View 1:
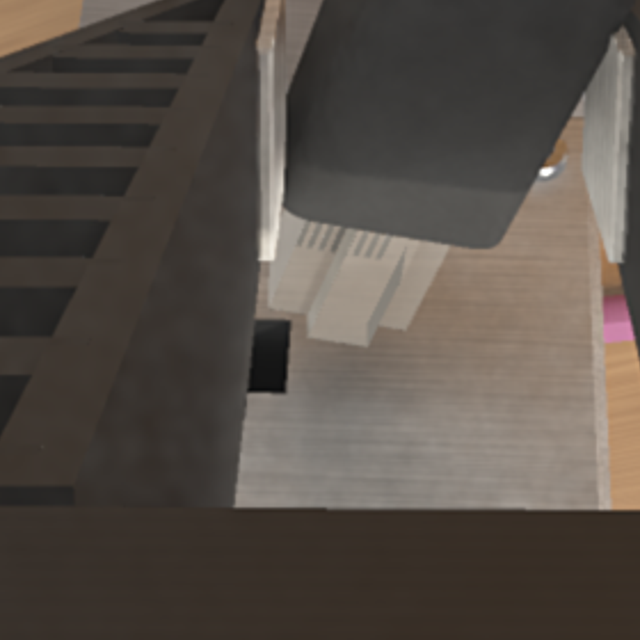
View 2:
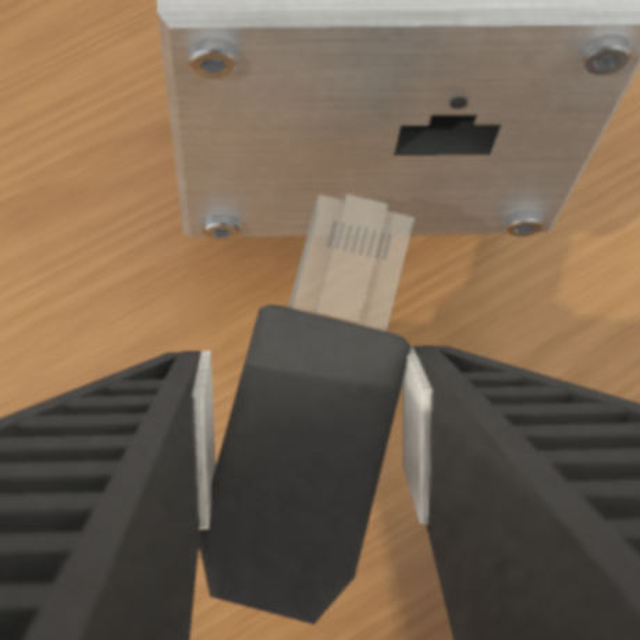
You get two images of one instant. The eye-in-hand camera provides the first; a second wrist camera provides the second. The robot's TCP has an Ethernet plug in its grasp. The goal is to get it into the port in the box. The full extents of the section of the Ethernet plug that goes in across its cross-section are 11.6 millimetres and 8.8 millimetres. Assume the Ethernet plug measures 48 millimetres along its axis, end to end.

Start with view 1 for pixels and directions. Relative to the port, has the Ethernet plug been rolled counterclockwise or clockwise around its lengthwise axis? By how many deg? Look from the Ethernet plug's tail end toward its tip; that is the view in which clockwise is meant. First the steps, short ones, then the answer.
Across its tip, its midline runs from (268, 277) to (403, 299)
Matched to the port, that would run from (268, 275) to (403, 300)
So it's rolled about 2° counterclockwise
So: 2° counterclockwise
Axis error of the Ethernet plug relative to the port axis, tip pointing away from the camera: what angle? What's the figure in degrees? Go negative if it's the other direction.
-6
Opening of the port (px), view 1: (219, 354)
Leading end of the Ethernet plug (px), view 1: (336, 288)
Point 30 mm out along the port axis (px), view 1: (192, 166)
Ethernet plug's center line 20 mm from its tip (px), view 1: (408, 136)
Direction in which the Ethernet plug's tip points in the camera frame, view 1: [-0.29, 0.67, 0.68]
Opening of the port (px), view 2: (446, 140)
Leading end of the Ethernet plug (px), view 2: (365, 214)
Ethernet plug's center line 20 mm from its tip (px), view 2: (324, 371)
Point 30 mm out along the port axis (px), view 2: (466, 373)
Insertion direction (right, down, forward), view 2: [-0.03, -0.94, 0.33]
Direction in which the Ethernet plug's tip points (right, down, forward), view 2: [0.25, -0.95, 0.20]
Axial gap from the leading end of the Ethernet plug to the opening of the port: 8.8 mm
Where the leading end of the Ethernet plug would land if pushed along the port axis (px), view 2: (361, 149)
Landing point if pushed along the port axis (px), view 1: (338, 337)
